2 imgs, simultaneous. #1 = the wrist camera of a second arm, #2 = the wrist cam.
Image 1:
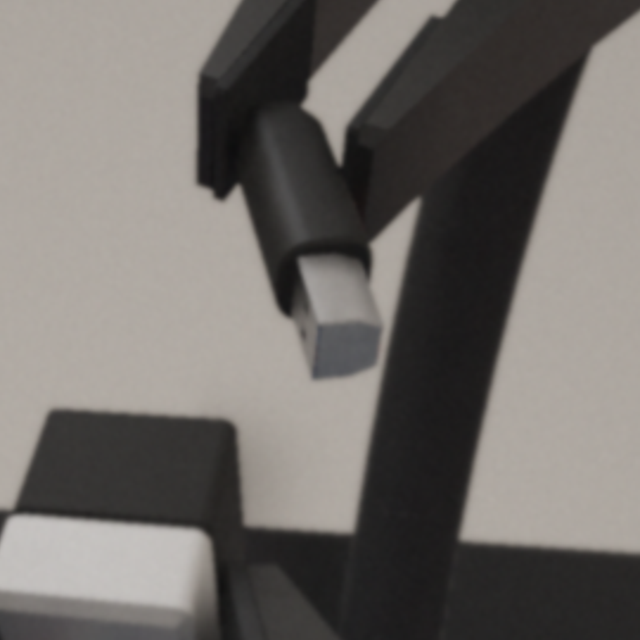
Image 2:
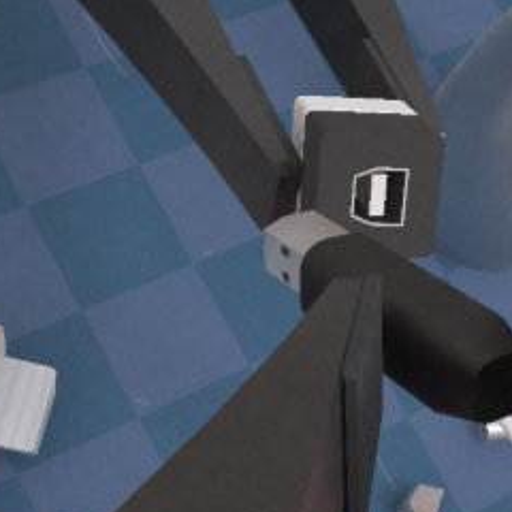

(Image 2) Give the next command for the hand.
Tilt the grasped object's rear end 19° left and 3° up in the image, pivoting on its tip. Roll it 6° clockwise, as seen from its rear end. Move the grasped object 17.6 mm right and 2.1 mm down in the image. Then guide it straight in.
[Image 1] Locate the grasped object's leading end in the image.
(348, 350)
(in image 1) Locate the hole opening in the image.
(149, 484)
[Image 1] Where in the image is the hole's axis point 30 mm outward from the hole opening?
(203, 294)
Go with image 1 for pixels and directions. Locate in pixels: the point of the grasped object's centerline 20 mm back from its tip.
(310, 241)
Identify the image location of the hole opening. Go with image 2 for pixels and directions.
(379, 196)
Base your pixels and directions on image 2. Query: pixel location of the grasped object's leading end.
(288, 243)
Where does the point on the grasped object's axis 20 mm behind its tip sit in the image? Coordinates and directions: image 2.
(371, 299)
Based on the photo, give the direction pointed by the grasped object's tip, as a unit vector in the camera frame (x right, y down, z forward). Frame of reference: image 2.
[-0.59, -0.41, 0.69]
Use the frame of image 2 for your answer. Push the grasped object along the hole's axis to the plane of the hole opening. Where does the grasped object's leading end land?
(263, 194)
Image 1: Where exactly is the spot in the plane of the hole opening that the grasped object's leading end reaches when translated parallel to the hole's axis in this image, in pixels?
(322, 497)
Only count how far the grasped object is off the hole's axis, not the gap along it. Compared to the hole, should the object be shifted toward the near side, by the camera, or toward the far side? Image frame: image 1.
Toward the far side, 3.7 mm.
